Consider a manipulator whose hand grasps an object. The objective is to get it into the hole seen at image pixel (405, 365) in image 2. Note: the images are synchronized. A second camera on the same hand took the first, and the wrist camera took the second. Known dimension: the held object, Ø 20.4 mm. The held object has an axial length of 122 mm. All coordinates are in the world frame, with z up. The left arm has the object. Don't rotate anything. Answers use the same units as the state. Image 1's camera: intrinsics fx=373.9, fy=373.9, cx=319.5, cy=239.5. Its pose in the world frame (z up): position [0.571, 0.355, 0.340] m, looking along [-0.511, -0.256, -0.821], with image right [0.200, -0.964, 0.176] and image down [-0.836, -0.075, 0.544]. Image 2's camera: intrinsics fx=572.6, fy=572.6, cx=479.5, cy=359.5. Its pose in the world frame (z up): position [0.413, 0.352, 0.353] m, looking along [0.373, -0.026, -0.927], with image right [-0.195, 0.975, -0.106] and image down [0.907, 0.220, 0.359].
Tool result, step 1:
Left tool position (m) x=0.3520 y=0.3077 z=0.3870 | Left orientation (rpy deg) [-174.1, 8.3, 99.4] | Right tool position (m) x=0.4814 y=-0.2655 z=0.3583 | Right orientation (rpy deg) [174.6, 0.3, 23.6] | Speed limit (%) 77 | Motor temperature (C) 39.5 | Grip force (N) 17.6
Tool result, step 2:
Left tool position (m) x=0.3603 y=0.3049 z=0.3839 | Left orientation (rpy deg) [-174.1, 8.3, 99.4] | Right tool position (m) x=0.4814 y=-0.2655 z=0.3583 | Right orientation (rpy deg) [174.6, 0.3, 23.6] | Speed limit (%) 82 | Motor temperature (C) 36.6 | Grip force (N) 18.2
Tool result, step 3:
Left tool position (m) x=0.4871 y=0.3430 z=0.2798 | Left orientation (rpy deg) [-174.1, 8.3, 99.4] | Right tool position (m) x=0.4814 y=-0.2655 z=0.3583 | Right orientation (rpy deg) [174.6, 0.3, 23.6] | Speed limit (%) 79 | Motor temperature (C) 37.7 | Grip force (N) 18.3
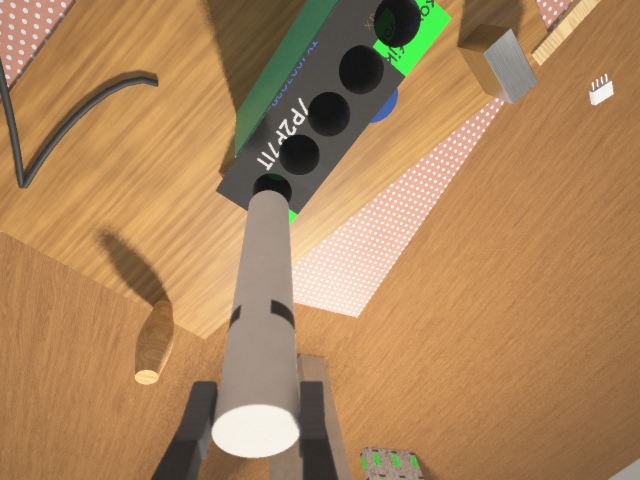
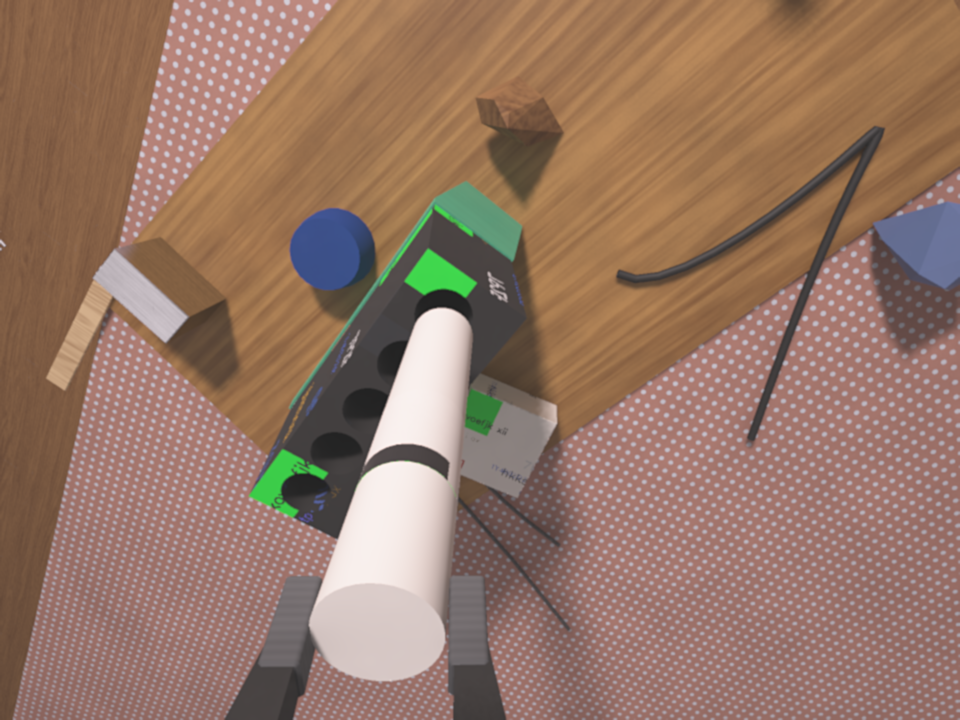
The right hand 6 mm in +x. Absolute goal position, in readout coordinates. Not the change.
x=0.4874 y=-0.2655 z=0.3583
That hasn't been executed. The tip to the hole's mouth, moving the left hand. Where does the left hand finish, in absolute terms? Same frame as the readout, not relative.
x=0.5102 y=0.3284 z=0.2600
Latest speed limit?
79%
